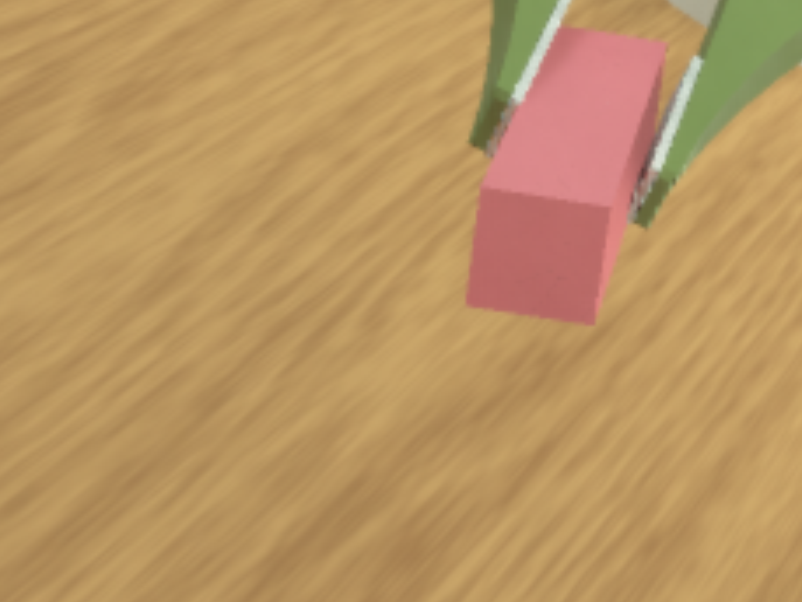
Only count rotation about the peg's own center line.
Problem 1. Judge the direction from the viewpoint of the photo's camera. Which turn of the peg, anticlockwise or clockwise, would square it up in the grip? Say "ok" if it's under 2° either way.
Clockwise

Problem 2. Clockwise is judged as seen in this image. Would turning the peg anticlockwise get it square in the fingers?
No

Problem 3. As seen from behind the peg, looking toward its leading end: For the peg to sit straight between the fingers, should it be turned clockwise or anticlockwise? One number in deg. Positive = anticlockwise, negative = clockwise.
18
